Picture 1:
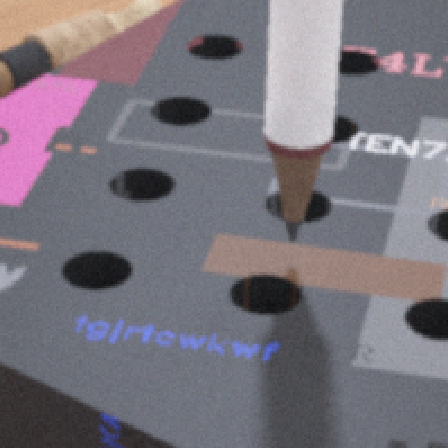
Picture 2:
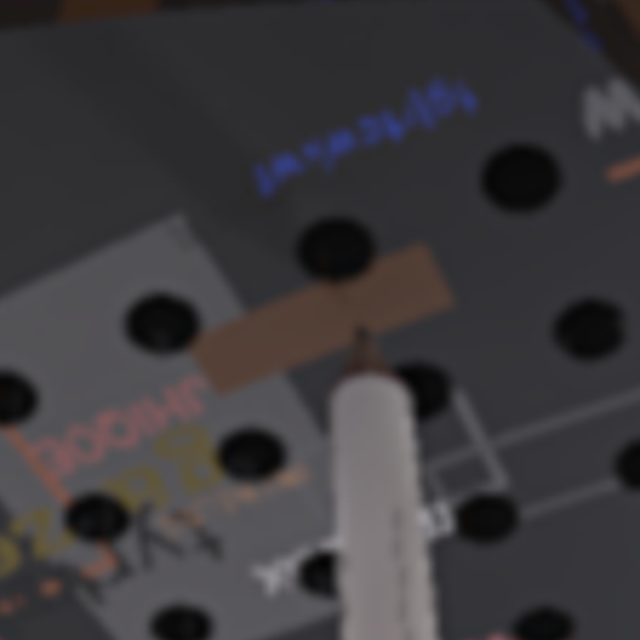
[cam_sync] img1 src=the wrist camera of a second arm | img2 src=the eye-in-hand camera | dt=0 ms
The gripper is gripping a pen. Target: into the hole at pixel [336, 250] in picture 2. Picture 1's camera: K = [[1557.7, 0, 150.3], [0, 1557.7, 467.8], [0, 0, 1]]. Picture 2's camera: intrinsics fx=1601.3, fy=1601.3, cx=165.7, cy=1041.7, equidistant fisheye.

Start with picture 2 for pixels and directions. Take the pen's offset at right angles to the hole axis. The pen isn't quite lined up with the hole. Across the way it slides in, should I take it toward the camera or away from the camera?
toward
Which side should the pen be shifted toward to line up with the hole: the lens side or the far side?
the lens side
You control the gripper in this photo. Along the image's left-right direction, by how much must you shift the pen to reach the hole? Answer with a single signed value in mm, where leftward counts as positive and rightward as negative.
+2.2 mm
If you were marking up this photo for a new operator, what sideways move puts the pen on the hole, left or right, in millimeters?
Left, 2.2 mm
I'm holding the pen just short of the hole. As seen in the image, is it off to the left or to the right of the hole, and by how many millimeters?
To the right, 2.2 mm
